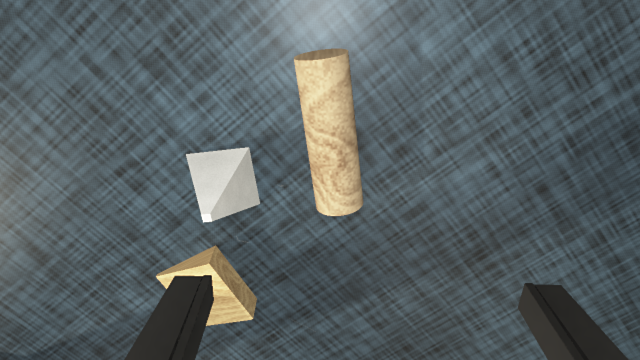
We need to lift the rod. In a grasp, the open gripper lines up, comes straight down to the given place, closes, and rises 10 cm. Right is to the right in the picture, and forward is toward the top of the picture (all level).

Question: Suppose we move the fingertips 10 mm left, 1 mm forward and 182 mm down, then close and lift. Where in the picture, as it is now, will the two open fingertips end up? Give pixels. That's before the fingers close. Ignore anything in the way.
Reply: (263, 84) and (378, 87)

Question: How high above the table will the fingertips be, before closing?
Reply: 10 mm

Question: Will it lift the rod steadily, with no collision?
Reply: Yes.
